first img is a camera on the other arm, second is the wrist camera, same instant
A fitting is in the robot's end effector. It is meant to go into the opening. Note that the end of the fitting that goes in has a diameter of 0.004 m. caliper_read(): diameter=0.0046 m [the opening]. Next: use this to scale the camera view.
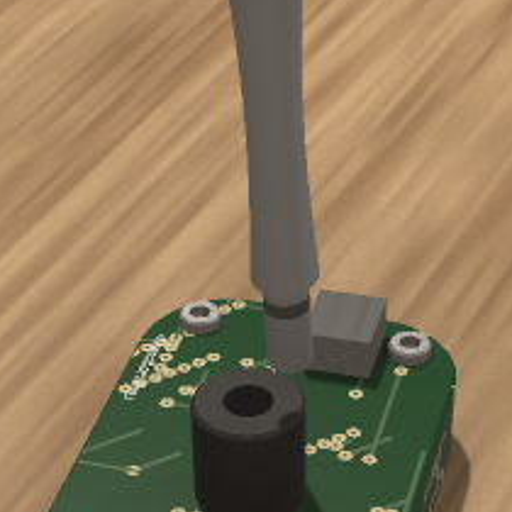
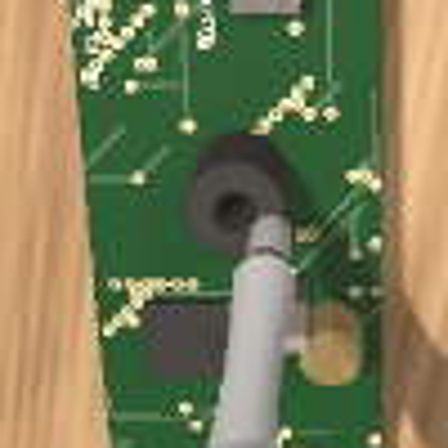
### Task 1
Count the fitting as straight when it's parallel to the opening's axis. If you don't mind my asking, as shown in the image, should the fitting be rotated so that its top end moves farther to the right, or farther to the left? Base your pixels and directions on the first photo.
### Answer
Its top end should move 3° farther to the right.
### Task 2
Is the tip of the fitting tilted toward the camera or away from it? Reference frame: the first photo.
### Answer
away
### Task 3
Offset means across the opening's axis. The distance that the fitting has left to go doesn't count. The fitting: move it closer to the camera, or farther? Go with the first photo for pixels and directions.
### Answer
Farther
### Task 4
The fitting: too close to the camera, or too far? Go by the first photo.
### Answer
Too close
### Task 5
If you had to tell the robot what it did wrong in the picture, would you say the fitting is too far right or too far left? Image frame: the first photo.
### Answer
I'd say it's too far right.
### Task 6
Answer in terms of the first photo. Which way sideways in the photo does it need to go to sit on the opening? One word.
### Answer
left
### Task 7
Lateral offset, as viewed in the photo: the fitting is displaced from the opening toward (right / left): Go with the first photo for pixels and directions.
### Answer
Right
